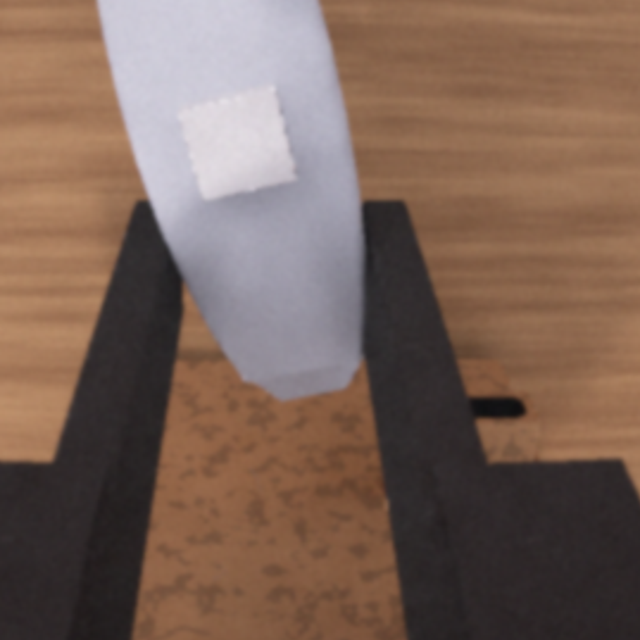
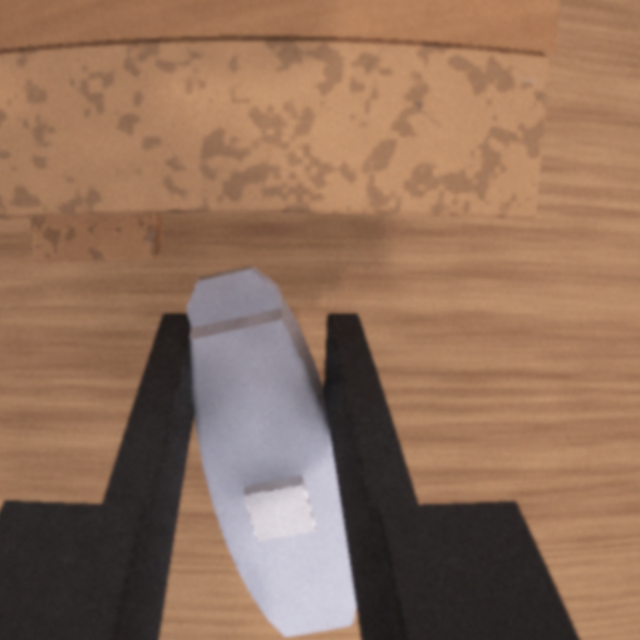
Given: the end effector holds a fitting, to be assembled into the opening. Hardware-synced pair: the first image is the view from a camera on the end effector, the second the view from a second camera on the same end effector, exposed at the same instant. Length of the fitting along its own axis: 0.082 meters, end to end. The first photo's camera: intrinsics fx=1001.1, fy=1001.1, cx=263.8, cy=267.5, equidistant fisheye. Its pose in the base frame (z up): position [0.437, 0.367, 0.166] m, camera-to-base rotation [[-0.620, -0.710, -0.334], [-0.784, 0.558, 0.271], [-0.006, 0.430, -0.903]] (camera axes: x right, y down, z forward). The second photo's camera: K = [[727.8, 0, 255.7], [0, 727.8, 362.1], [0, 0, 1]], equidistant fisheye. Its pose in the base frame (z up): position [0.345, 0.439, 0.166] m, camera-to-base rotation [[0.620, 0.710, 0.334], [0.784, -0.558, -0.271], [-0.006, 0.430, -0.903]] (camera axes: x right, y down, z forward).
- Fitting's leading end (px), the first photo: [313, 389]
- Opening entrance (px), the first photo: [463, 407]
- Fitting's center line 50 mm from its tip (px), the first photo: [226, 49]
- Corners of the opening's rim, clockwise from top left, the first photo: [398, 397], [520, 395], [529, 418], [403, 420]
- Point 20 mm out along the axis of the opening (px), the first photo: [477, 285]
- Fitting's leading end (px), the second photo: [225, 272]
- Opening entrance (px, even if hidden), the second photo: [99, 253]
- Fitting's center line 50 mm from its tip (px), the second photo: [287, 501]
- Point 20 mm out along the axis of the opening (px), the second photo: [108, 356]
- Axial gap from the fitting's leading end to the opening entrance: 4 mm
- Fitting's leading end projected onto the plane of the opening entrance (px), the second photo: [225, 252]
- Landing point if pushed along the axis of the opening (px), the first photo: [312, 411]

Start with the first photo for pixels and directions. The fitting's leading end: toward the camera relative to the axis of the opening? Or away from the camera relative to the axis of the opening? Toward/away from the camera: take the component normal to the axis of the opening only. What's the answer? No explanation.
Toward

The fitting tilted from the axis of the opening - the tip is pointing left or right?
Right
